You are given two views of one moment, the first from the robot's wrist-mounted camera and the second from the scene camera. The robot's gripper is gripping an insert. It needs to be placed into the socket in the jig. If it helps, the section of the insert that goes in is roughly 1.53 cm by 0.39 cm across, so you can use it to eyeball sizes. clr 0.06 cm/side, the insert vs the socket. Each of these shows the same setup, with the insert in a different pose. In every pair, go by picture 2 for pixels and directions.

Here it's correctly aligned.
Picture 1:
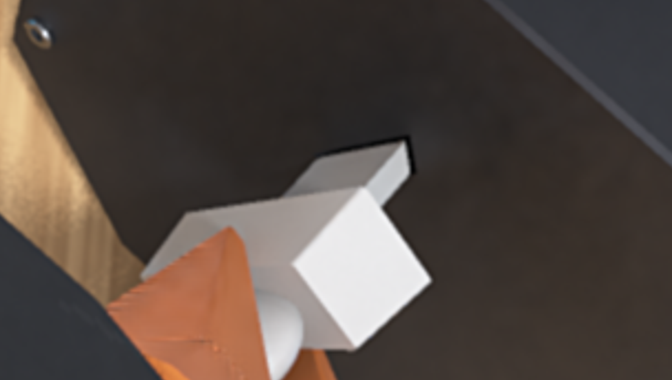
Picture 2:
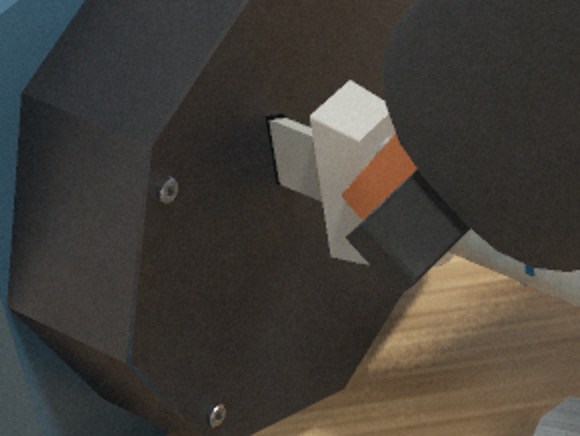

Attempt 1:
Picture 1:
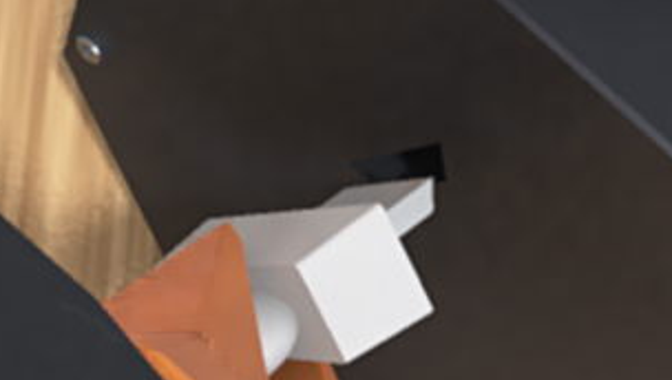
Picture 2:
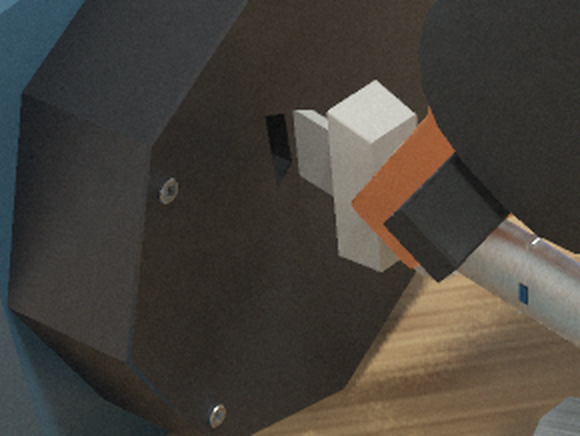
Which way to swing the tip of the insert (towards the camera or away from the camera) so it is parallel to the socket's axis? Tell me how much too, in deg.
5 degrees towards
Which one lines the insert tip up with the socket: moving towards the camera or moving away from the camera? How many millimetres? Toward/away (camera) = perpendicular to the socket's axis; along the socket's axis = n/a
3.8 mm away
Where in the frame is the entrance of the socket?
(279, 145)
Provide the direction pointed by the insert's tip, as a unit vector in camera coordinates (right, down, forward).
[-0.74, -0.47, 0.47]
